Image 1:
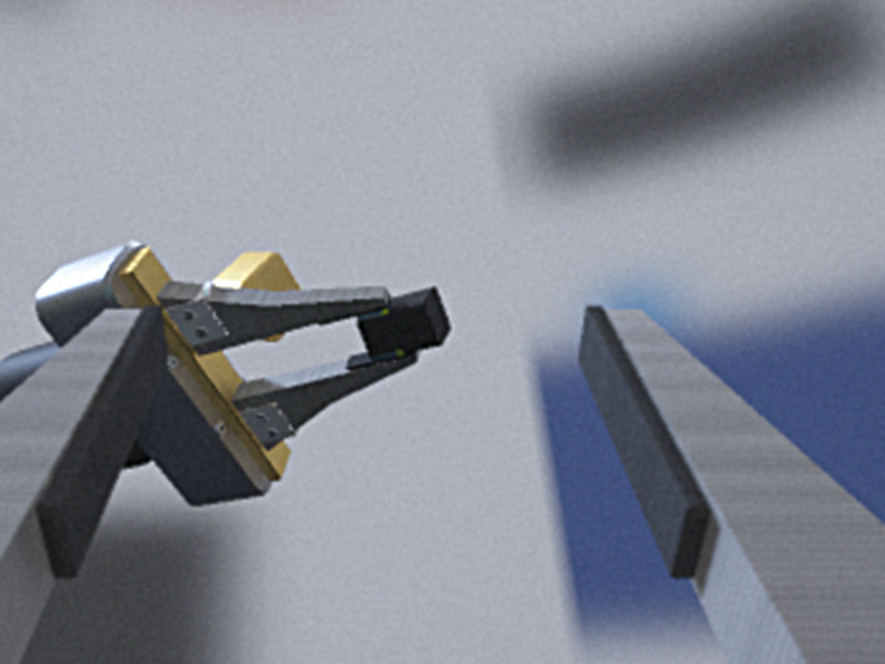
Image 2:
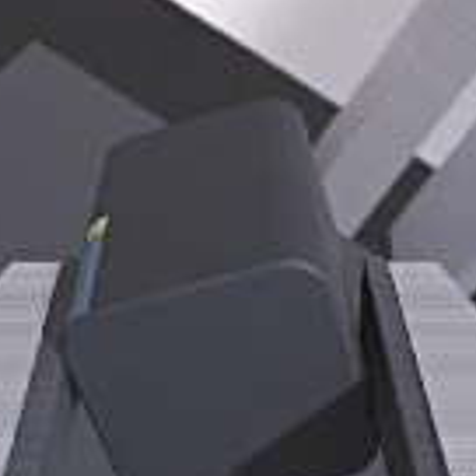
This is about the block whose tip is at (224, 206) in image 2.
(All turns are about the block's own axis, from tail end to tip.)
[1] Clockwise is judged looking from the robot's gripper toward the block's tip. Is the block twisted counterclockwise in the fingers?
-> yes
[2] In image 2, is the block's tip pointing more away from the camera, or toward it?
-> away
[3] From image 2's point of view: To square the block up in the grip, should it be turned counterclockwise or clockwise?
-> clockwise
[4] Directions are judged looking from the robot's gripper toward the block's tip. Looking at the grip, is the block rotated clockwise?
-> no
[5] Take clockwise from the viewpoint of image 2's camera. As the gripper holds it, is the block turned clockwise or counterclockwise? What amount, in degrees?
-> counterclockwise, 17°
